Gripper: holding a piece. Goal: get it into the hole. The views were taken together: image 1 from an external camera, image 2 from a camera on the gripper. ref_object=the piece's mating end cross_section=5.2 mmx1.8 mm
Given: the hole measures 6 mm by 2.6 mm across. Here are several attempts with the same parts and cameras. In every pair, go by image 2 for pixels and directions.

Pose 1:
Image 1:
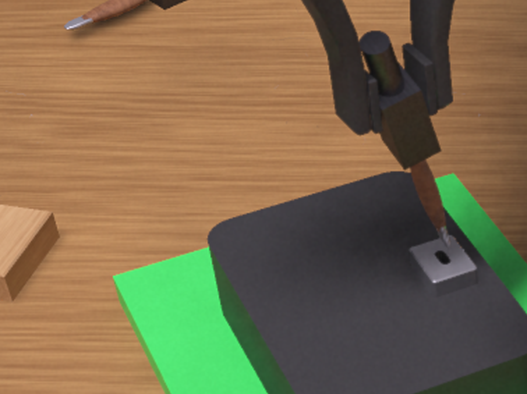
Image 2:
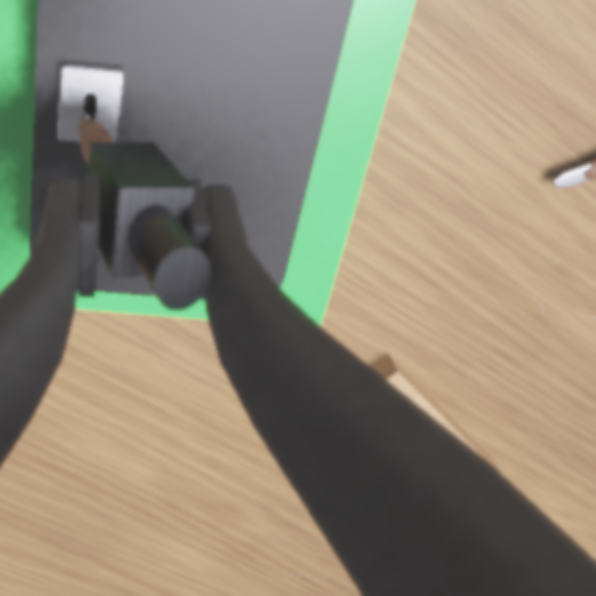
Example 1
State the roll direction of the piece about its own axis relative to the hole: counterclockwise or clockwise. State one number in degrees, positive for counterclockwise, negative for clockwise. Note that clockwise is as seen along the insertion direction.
0.4
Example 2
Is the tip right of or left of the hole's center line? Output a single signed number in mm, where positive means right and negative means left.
-2
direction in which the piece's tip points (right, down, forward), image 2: [-0.25, -0.43, 0.87]

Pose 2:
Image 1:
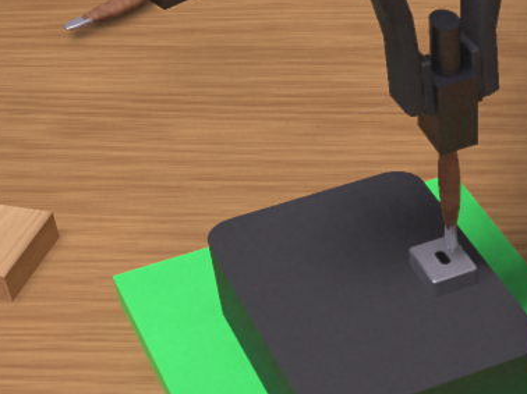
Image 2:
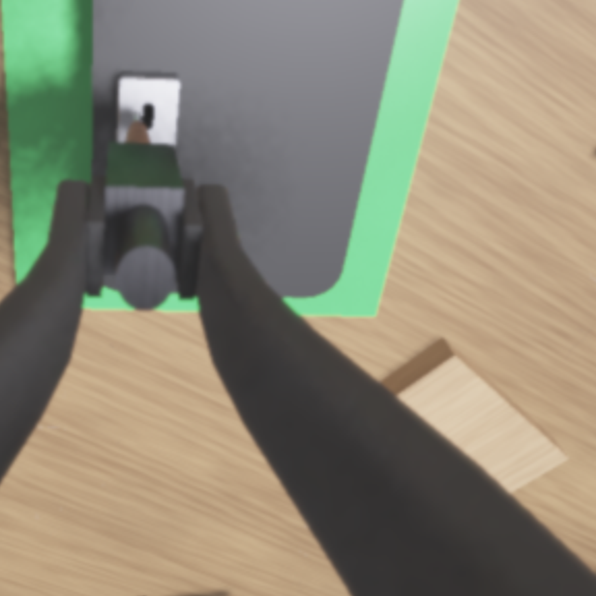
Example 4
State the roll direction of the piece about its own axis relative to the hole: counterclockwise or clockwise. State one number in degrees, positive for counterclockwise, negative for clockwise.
0.0
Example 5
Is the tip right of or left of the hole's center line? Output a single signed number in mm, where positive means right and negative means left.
-3
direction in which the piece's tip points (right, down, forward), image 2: [-0.01, -0.43, 0.90]

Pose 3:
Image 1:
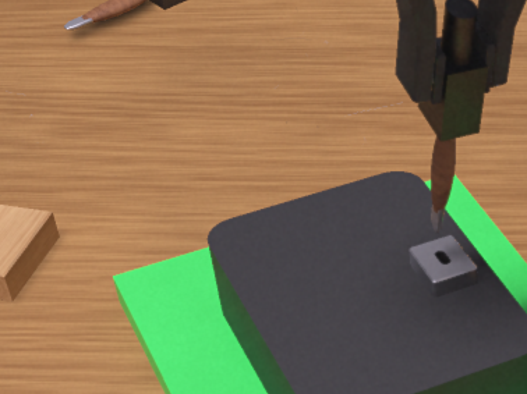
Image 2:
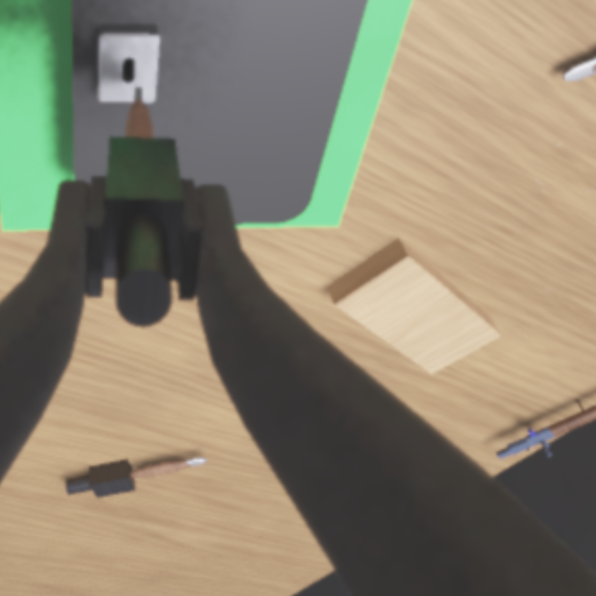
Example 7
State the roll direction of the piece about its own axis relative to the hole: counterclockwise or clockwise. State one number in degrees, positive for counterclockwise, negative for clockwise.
0.0
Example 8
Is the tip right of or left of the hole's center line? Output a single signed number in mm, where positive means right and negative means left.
1
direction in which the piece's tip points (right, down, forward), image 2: [0.00, -0.53, 0.85]

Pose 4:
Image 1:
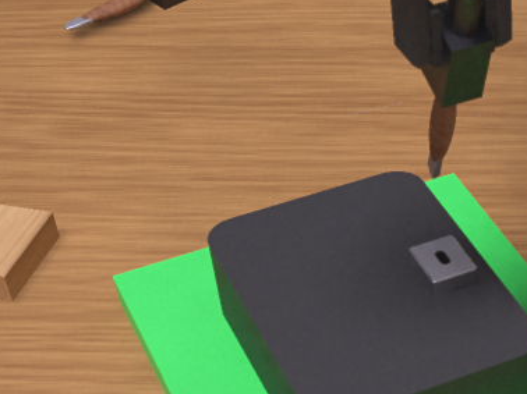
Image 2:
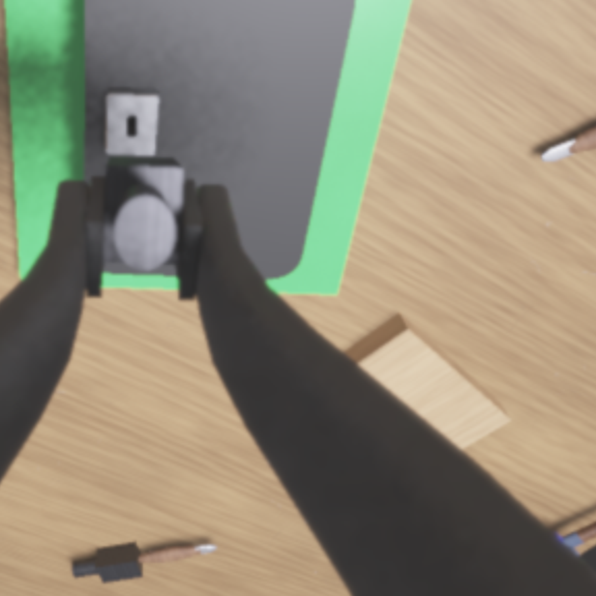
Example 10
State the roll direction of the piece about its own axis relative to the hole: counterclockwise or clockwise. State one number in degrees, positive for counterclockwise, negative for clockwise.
0.2
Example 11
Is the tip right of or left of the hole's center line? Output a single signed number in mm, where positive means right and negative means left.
1
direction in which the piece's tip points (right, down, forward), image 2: [0.00, -0.19, 0.98]
